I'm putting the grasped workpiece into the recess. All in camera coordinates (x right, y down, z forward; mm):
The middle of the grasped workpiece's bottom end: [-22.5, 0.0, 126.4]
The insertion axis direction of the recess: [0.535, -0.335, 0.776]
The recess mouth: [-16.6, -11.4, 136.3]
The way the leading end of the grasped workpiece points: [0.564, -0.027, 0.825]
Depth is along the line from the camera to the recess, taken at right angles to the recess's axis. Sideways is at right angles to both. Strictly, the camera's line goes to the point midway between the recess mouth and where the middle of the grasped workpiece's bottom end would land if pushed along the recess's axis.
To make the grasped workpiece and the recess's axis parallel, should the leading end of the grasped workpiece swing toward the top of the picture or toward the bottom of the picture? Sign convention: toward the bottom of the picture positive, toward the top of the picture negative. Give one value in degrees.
-17
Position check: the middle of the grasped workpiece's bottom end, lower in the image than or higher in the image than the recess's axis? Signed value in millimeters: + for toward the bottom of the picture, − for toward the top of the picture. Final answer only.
+6.9
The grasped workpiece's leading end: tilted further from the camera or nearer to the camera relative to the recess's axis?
further
